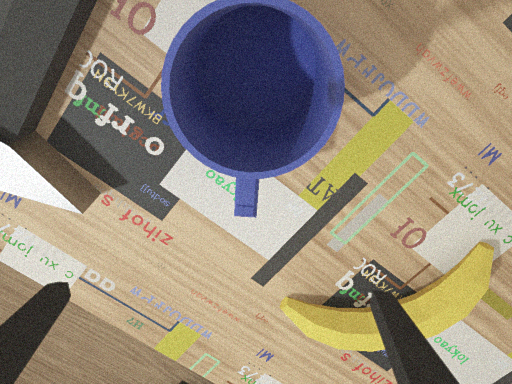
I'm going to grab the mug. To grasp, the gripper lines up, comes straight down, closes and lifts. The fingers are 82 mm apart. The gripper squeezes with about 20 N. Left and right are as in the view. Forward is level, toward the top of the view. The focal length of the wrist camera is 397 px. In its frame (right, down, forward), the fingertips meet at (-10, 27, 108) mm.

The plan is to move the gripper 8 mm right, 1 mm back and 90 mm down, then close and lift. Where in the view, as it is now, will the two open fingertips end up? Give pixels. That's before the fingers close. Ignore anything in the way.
(170, 172) and (342, 176)

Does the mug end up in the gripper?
No

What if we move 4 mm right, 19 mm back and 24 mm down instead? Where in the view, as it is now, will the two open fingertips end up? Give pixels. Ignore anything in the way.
(121, 288) and (358, 295)
